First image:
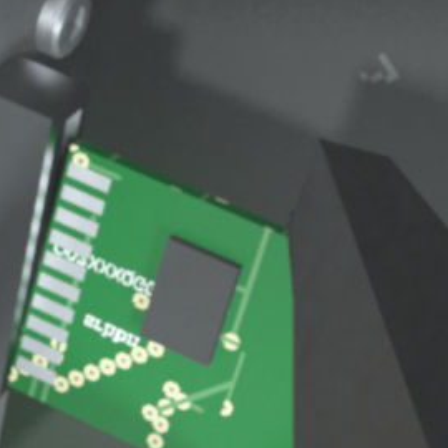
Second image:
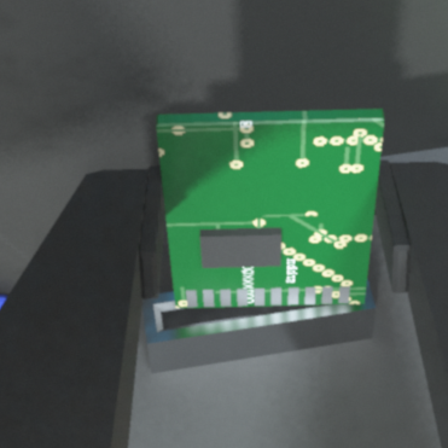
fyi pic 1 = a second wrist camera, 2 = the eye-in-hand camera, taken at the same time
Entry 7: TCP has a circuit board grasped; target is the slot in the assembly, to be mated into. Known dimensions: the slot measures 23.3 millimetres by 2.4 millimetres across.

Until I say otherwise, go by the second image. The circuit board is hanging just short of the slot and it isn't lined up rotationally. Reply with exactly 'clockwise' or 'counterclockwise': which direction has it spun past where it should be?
clockwise

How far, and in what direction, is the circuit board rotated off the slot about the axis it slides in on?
9 degrees clockwise

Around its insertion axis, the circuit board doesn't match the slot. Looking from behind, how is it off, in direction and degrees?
Clockwise by 9°

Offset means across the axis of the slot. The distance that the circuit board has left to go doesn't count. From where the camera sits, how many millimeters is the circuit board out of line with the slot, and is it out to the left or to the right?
1.4 mm, to the right
